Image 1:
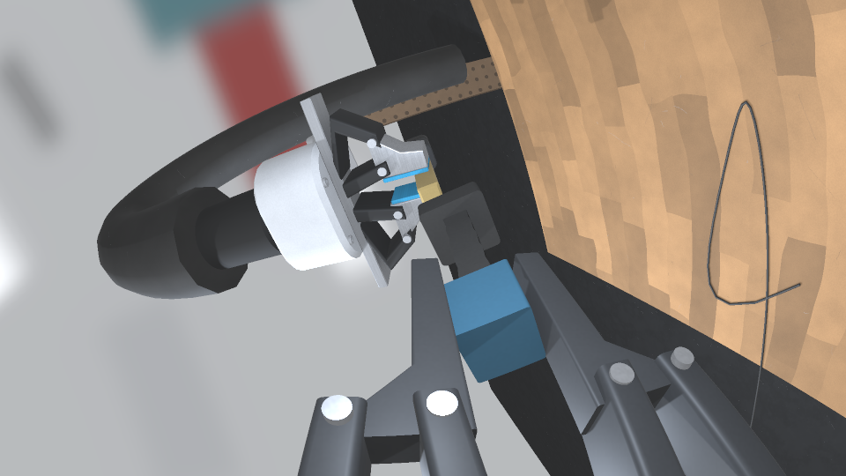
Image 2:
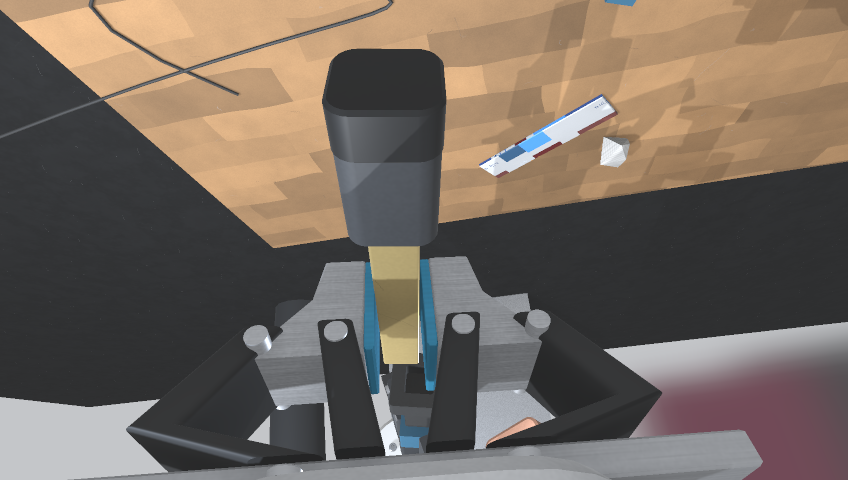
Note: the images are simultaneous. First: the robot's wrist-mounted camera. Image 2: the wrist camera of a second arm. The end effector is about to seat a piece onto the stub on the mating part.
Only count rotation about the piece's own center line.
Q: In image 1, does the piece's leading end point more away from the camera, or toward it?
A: Away
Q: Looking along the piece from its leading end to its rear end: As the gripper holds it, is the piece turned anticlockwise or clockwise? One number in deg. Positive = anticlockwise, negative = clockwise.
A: -24
